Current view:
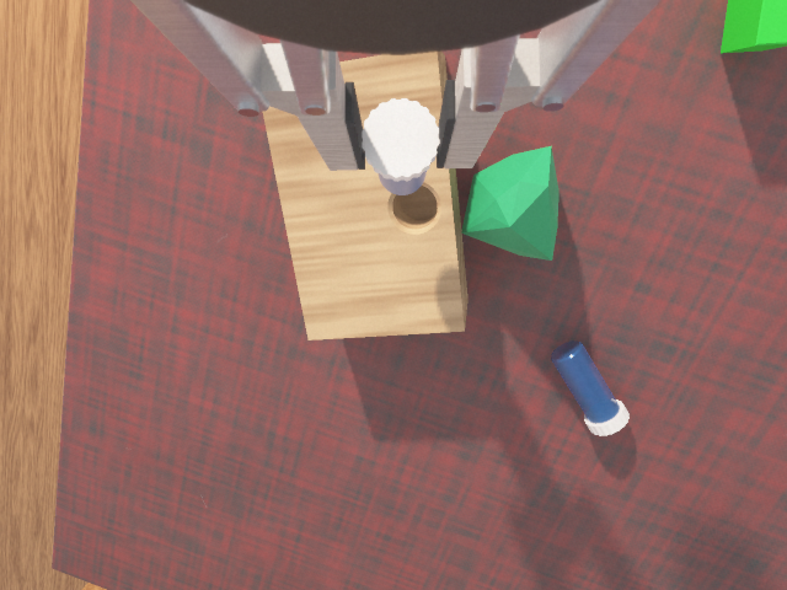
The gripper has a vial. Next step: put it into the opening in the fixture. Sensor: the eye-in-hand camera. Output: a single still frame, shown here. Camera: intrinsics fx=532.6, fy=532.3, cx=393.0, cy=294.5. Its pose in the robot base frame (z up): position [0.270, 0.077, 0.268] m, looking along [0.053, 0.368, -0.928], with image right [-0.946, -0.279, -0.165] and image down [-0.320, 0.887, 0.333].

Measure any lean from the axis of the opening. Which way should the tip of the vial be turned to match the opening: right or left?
Right
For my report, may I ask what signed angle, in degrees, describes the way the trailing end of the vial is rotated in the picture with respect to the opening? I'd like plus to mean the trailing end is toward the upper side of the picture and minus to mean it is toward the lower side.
+18°
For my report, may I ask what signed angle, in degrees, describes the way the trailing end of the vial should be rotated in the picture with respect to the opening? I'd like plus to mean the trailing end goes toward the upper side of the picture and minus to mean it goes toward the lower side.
-18°
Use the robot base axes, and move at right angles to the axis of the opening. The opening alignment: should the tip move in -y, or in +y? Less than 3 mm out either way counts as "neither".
+y
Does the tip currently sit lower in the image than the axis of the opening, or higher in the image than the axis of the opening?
higher
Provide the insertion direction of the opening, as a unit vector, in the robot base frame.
[0.00, 0.00, -1.00]
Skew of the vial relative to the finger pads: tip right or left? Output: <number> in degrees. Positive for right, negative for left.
1
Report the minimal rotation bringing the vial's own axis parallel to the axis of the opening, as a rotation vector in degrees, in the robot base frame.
[-19, 2, 0]
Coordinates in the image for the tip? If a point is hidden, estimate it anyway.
(402, 171)
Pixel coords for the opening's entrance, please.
(414, 207)
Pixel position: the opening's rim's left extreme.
(391, 207)
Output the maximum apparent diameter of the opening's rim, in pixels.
46 px
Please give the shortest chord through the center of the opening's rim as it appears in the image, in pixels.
44 px
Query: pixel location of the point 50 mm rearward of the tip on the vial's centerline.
(400, 139)
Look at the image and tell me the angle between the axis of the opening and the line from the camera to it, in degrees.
13 degrees
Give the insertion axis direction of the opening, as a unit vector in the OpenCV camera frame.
[0.16, -0.33, 0.93]
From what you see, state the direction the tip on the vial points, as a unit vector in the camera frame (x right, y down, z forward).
[0.03, -0.03, 1.00]
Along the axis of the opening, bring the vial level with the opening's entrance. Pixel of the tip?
(412, 163)
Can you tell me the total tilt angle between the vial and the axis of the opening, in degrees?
19 degrees
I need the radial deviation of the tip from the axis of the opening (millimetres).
20.3 mm
